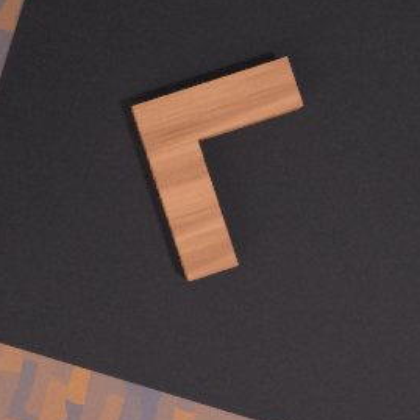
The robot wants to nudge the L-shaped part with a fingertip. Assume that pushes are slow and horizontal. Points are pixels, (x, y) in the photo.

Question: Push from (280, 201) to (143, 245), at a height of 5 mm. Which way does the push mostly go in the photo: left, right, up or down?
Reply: left

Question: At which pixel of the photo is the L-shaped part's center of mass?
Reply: (205, 153)

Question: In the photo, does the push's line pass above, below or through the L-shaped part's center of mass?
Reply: Below it

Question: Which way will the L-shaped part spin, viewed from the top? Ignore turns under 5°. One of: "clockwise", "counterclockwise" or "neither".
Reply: clockwise
